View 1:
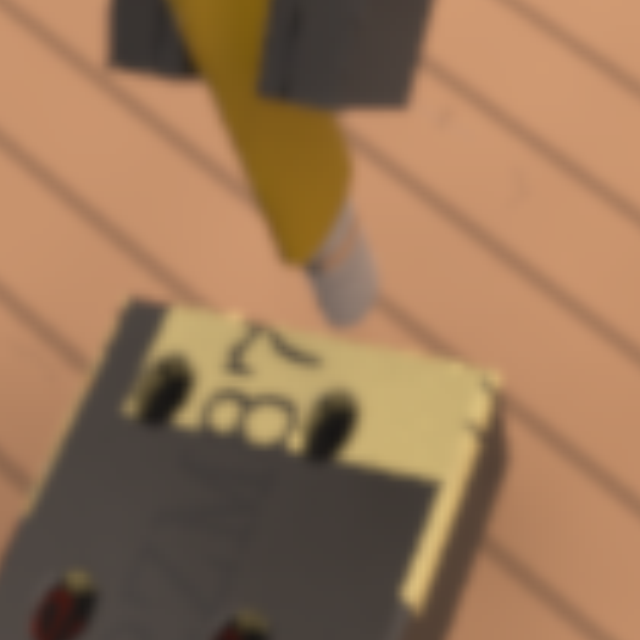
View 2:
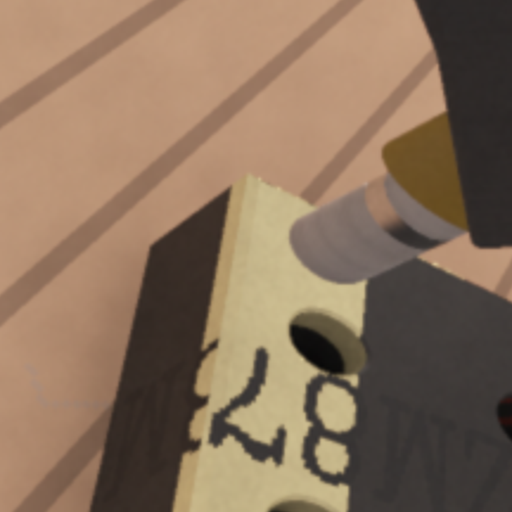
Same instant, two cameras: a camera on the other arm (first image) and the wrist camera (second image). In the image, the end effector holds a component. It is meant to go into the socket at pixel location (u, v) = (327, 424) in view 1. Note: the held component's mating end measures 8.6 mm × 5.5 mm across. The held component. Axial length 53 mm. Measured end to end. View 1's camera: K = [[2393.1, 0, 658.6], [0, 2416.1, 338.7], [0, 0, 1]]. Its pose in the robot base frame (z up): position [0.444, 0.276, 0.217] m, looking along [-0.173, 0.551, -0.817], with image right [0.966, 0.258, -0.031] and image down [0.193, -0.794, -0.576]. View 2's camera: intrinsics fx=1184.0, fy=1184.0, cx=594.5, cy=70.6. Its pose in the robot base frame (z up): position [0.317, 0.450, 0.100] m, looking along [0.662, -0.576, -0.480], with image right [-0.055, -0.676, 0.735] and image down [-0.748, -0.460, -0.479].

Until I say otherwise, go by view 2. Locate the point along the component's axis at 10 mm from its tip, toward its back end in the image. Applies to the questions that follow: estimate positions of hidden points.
(409, 211)

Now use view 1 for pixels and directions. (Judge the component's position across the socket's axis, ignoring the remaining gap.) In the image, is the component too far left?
No

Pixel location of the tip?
(351, 295)

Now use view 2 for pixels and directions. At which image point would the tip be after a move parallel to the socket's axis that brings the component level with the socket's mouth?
(253, 300)

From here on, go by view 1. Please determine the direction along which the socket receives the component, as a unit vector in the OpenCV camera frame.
[0.03, 0.58, 0.82]

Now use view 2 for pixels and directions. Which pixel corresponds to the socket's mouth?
(330, 342)

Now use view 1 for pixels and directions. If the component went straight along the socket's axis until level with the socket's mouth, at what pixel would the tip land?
(365, 357)

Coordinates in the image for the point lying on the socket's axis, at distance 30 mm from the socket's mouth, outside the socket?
(279, 239)

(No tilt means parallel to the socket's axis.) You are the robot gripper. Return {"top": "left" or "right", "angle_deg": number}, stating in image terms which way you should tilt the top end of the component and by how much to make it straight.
{"top": "right", "angle_deg": 5}

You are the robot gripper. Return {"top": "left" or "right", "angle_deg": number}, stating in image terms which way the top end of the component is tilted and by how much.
{"top": "left", "angle_deg": 5}

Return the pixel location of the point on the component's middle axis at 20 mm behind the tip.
(301, 169)

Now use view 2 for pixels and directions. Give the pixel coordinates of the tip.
(327, 251)

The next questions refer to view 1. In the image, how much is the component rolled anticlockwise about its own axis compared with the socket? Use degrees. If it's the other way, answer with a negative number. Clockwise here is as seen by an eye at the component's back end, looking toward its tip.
1

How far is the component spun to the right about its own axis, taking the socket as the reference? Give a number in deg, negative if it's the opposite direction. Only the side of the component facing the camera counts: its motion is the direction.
1

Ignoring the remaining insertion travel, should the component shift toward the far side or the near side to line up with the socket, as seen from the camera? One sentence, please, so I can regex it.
It should shift toward the near side.

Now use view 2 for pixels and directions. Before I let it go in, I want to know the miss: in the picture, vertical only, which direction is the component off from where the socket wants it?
Up

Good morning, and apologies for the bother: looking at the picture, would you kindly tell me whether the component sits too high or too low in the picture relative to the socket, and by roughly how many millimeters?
Too high, by 6.9 mm

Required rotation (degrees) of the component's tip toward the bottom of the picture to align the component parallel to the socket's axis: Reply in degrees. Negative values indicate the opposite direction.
5

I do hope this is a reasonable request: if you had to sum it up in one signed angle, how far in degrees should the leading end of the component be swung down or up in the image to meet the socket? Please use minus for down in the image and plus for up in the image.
-5°
